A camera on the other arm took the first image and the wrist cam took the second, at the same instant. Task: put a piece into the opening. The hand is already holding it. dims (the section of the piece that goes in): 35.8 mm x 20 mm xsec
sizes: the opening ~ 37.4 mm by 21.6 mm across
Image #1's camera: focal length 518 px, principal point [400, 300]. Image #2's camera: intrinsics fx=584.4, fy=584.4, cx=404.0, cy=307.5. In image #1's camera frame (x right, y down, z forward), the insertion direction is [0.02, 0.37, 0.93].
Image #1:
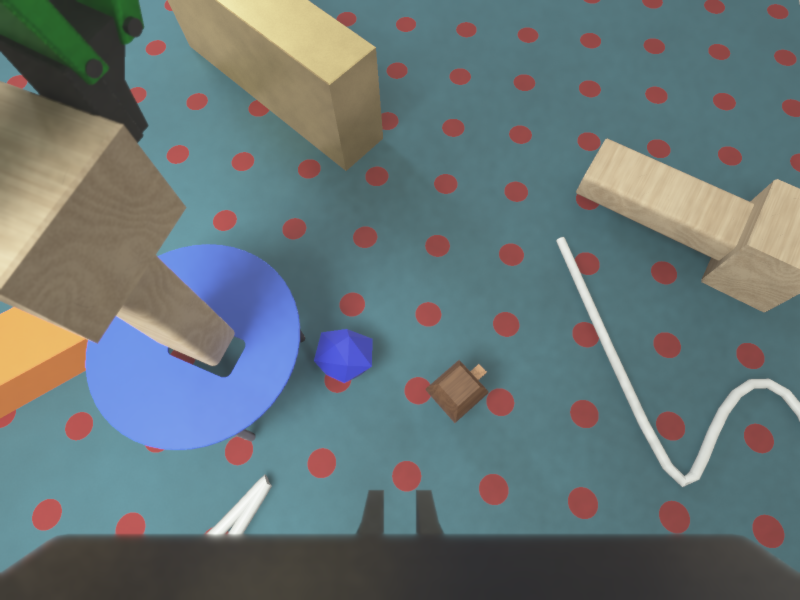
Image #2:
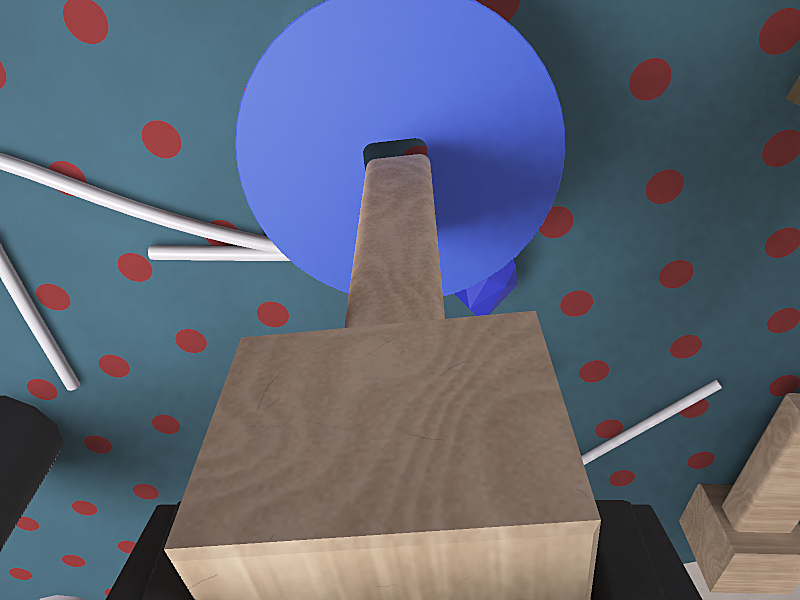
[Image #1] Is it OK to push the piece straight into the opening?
Not yet. Move the piece 1.6 mm toward the bottom of the picture. Then guide it straight in.
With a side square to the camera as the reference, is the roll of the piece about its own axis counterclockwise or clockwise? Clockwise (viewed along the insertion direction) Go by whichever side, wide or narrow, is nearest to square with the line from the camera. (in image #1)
counterclockwise
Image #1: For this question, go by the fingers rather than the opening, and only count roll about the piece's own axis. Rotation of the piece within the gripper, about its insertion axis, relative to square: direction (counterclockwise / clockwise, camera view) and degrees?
counterclockwise, 7°
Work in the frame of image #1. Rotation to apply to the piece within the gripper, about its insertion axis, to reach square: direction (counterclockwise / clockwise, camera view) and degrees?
clockwise, 7°
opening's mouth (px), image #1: [206, 347]
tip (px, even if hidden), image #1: [195, 336]
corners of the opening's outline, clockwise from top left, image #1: [186, 315], [248, 341], [227, 380], [164, 352]
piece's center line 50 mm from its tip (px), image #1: [146, 298]
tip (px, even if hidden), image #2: [403, 208]
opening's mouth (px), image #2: [400, 192]
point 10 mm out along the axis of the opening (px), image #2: [400, 205]
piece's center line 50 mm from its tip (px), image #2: [403, 293]
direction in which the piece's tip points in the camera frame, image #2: [0.00, -0.58, 0.81]
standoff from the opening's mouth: 14.2 mm
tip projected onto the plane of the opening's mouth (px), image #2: [403, 190]
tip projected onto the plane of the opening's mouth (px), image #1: [206, 344]
